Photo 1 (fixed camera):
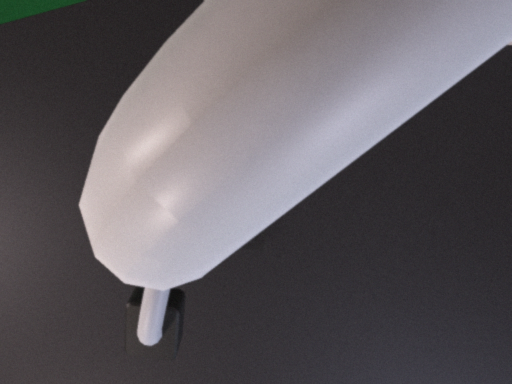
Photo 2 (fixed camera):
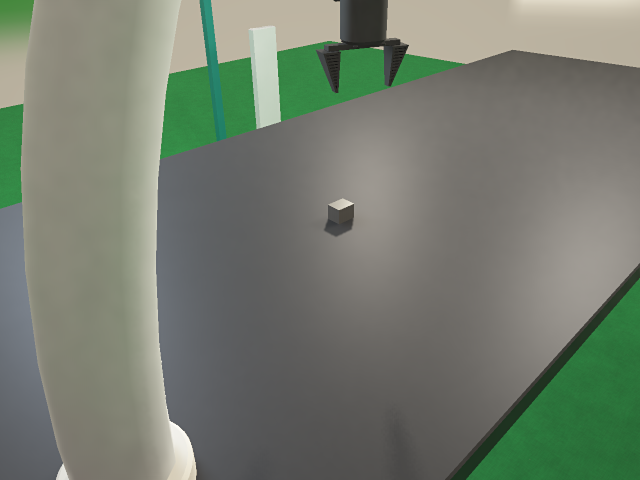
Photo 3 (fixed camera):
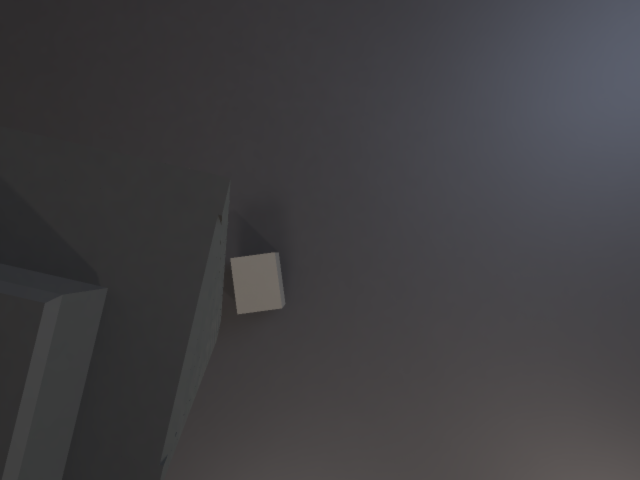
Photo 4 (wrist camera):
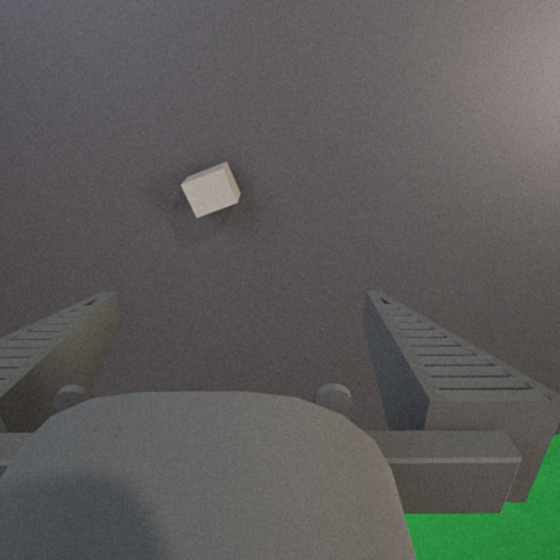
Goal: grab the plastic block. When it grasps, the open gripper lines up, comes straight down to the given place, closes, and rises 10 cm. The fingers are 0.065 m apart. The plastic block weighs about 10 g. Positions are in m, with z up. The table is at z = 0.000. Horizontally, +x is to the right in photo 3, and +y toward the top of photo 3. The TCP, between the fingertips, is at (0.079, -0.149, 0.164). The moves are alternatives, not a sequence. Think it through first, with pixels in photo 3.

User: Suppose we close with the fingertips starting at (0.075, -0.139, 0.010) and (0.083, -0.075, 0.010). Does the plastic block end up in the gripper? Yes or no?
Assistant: Open fingertips: (252, 326) and (270, 196)
Their height above the table: 0.010 m
Way in: clear.
The fingers overlap it by 0.011 m from their tips.
Width at the pads: 0.027 m
Once gripped, the pads press on it about 5° from head-on.
Weight: about 10 g
Center of mass: (259, 282), 0.000 m horizontally from the middle of where it's gripped
The pads can hold that.
Answer: Yes

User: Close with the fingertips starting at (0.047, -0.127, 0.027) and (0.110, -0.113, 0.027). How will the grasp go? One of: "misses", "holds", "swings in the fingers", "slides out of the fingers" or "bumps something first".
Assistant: Open fingertips: (186, 304) and (324, 274)
Their height above the table: 0.027 m
Way in: clear.
Between the pads: nothing. They close 0.006 m short of it.
Answer: misses
